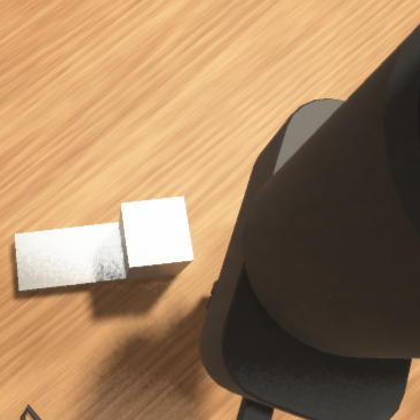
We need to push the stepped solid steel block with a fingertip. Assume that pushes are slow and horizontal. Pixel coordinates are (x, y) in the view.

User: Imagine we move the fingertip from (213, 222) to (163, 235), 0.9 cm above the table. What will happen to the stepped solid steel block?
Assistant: It slides along with almost no turn.
